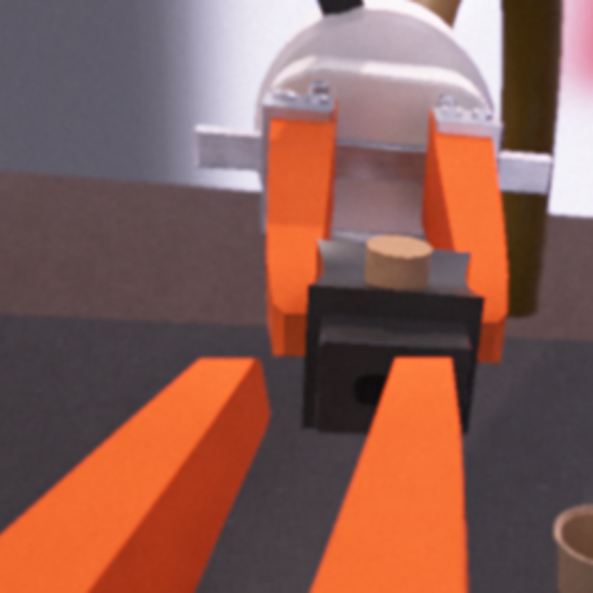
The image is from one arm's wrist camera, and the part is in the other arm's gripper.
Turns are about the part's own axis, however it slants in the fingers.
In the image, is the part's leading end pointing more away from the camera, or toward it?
Toward
